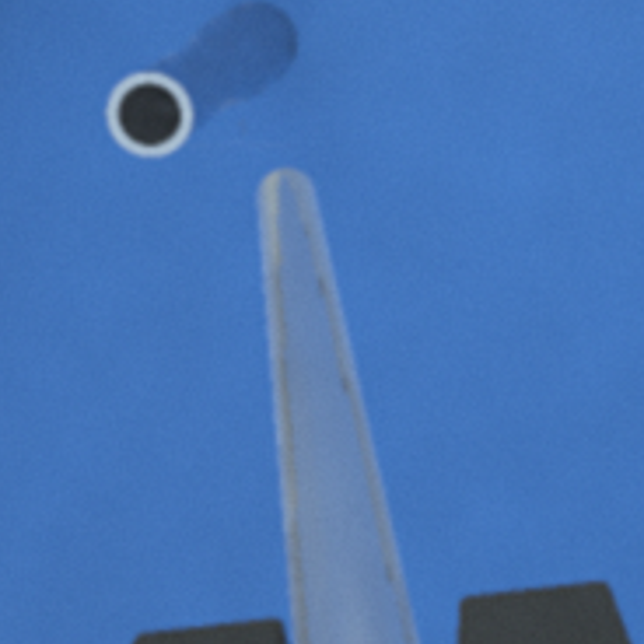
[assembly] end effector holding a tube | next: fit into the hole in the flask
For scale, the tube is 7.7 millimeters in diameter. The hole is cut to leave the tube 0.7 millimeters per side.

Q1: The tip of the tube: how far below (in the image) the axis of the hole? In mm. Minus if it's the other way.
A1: 10
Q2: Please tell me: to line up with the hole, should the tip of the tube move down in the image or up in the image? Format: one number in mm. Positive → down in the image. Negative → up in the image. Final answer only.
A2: -10
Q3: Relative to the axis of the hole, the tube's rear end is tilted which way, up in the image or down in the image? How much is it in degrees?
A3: down, 2.1°
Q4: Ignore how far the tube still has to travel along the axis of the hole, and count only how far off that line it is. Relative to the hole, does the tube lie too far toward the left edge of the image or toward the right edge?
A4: It lies too far toward the right edge.
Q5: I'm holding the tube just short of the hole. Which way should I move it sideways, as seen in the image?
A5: Left.
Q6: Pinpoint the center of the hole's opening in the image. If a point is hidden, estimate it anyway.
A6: (149, 114)
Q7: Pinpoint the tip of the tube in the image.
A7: (286, 196)
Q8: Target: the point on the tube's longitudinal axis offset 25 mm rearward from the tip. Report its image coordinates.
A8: (294, 251)
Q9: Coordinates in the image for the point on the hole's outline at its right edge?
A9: (182, 114)
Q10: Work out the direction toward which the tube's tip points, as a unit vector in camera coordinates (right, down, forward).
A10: [-0.18, -0.16, 0.97]
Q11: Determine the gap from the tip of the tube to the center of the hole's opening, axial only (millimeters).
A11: 6 mm
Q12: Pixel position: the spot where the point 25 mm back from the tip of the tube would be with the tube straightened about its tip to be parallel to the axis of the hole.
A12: (251, 245)
